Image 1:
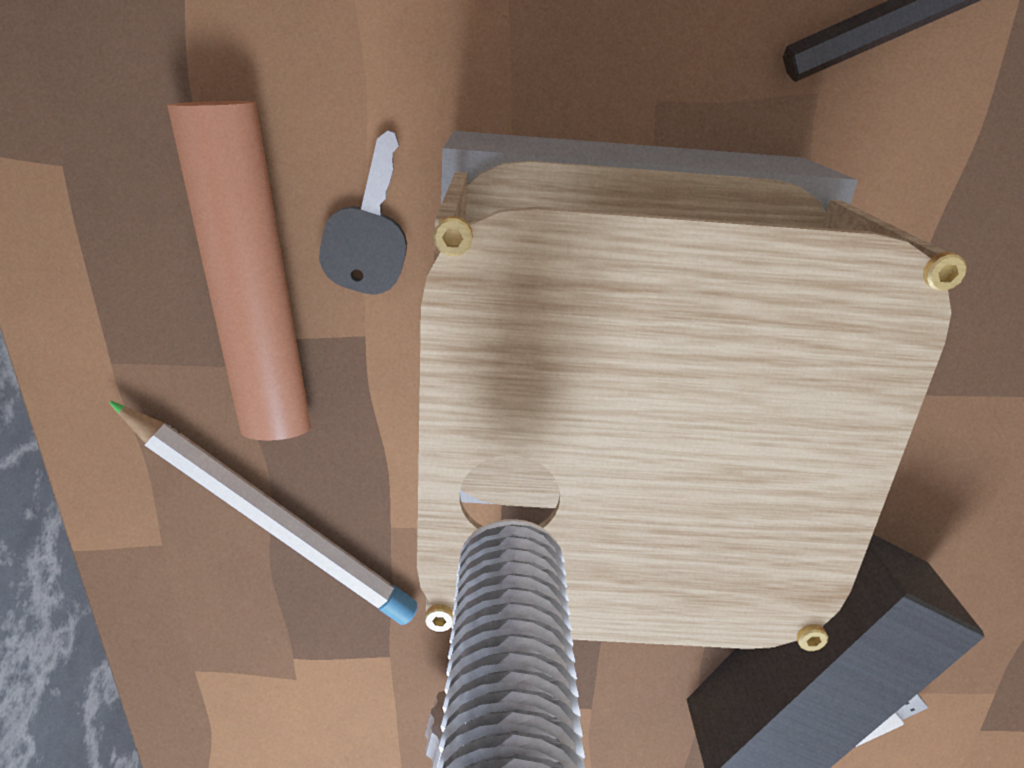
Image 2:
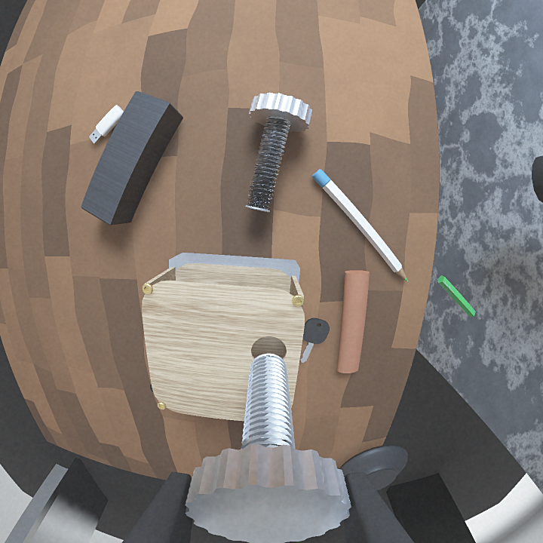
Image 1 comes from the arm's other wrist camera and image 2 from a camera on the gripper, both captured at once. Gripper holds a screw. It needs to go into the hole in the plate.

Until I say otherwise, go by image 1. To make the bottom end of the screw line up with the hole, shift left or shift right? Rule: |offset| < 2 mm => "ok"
ok

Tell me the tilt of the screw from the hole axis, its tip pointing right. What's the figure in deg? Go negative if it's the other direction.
0

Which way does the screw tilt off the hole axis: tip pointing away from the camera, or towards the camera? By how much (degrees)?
0°
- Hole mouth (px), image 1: x=509, y=498
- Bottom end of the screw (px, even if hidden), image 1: x=510, y=558
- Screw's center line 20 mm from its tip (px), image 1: x=511, y=641
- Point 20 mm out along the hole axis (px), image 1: x=509, y=562
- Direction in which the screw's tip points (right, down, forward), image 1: [0.00, -0.44, 0.90]
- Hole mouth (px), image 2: x=268, y=351
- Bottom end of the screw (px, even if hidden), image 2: x=268, y=367
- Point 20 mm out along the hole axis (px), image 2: x=268, y=370
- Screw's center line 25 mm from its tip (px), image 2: x=268, y=397
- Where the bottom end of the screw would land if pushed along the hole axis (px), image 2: x=268, y=351
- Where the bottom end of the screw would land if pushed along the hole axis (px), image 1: x=511, y=500

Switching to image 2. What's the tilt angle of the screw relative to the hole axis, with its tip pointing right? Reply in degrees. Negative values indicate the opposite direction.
0
